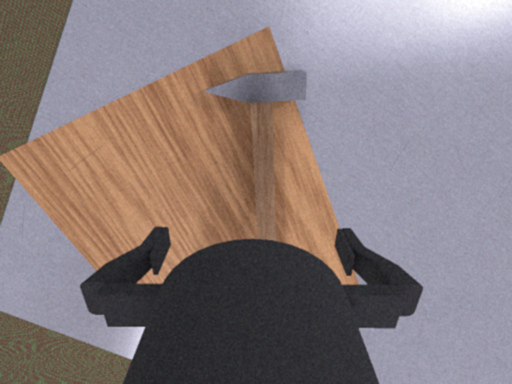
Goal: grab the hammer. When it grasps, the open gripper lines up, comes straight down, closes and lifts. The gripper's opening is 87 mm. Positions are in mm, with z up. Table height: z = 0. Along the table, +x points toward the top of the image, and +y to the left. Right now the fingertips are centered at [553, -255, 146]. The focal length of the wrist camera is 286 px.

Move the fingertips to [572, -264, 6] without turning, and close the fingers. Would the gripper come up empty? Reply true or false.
false
